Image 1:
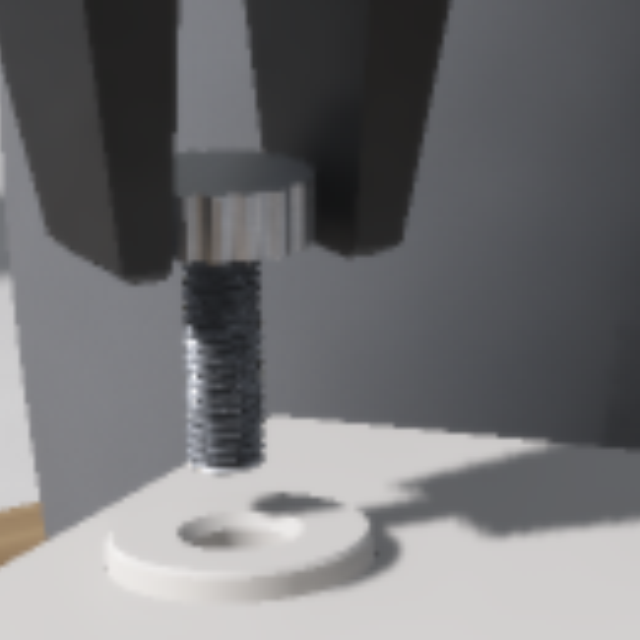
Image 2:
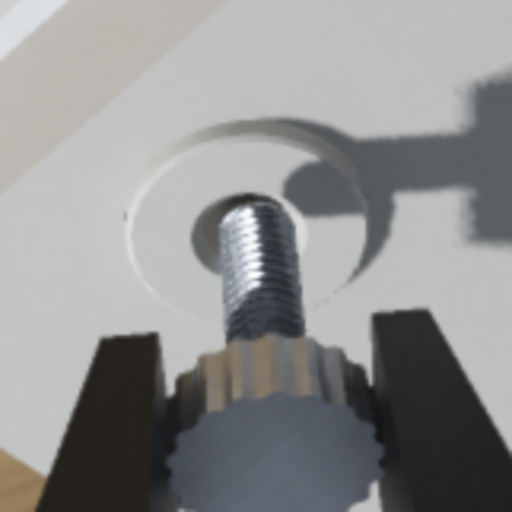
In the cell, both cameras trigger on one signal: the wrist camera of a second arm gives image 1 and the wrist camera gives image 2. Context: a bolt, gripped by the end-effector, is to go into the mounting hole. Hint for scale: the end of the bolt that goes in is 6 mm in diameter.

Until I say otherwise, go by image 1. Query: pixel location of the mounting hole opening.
(240, 530)

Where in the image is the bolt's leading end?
(226, 462)

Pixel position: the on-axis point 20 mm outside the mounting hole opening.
(228, 267)

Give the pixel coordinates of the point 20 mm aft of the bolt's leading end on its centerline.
(219, 205)

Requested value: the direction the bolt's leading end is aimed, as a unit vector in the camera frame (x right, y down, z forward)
[-0.01, 0.94, 0.33]

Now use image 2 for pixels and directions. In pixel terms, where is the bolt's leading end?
(257, 229)

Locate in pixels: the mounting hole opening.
(249, 237)

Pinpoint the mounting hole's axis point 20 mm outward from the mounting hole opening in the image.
(262, 423)

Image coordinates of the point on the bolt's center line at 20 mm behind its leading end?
(273, 437)

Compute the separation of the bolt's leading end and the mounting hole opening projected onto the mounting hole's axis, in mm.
4.1 mm

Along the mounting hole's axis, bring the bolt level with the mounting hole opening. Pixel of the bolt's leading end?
(254, 195)

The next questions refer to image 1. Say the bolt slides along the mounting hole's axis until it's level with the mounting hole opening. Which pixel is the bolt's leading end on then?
(228, 514)

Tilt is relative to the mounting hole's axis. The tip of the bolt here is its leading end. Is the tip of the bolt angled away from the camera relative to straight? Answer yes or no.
yes

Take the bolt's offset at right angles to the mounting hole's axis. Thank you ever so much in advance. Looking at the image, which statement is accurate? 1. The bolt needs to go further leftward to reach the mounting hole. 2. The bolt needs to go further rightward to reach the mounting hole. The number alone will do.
2

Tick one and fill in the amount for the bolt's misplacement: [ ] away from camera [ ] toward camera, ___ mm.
Away from camera, 4.1 mm

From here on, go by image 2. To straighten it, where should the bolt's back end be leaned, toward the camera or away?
It should be leaned toward the camera.

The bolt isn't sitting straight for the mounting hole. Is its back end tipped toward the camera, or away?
Away
